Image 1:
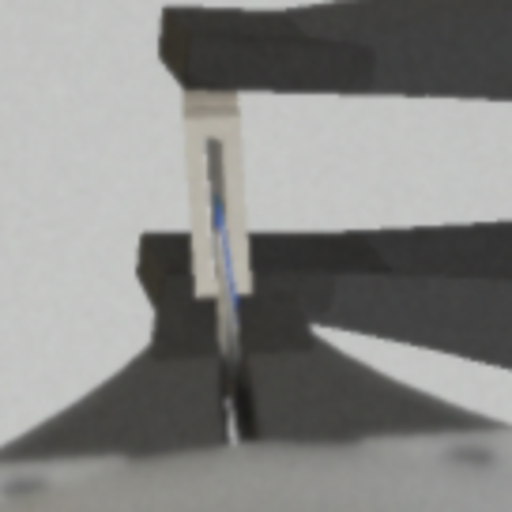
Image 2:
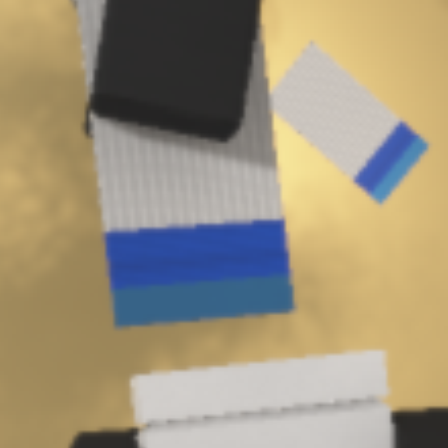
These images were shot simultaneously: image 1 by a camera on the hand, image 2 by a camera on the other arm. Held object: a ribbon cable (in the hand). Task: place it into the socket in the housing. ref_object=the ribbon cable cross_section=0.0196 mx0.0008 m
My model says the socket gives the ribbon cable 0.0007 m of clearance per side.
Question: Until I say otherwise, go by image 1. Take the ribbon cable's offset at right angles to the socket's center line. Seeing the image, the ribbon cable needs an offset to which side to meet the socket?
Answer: The left
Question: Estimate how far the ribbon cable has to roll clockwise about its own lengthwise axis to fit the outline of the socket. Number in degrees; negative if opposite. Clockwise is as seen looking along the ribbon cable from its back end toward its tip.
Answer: 5
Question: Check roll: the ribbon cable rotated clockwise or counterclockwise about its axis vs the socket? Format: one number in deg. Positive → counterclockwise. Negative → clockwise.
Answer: 5
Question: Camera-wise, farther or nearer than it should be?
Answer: Farther
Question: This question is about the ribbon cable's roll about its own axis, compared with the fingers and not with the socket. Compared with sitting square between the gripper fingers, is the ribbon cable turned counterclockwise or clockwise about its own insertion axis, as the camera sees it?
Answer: Counterclockwise
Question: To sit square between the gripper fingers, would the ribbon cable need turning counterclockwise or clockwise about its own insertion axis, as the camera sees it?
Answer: Clockwise
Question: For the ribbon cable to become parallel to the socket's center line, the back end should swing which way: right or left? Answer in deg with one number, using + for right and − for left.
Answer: 1
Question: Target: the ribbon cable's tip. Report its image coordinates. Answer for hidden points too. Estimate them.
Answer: (227, 259)
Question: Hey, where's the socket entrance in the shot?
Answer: (217, 210)
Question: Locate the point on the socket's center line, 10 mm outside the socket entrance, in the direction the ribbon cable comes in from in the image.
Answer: (220, 243)
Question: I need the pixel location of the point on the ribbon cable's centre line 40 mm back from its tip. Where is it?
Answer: (236, 428)
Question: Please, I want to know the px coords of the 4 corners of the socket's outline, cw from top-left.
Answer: (204, 139), (220, 138), (229, 277), (214, 278)
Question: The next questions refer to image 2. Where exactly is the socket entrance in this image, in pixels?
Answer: (255, 364)
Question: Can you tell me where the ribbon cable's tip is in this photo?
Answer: (206, 319)
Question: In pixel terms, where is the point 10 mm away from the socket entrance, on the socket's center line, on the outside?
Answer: (245, 271)
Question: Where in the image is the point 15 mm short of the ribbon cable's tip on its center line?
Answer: (189, 178)
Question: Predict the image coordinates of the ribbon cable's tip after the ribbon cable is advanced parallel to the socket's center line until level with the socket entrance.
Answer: (212, 368)
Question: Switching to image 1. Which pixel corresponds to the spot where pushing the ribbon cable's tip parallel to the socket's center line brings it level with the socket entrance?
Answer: (226, 241)
